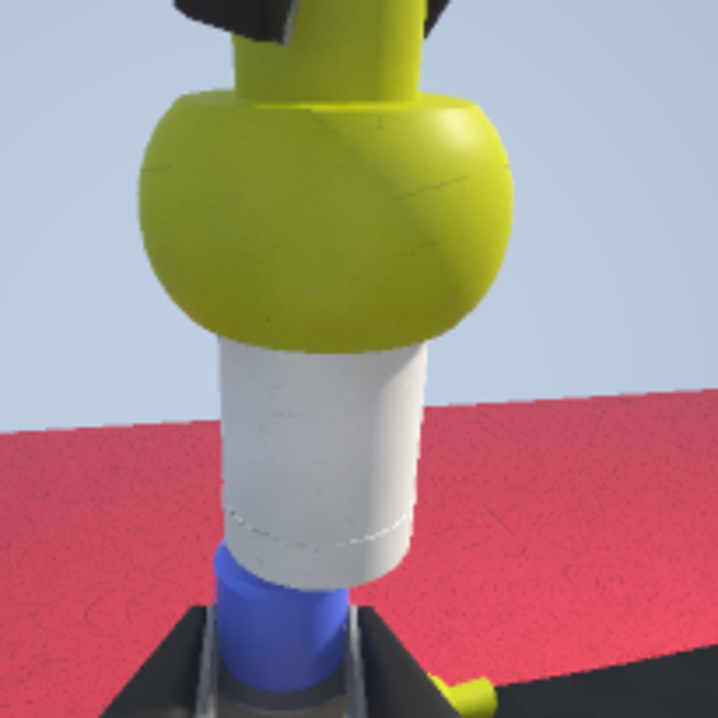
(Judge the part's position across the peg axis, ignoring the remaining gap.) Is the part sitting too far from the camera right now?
No
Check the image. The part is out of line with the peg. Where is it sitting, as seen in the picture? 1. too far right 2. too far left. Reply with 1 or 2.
1
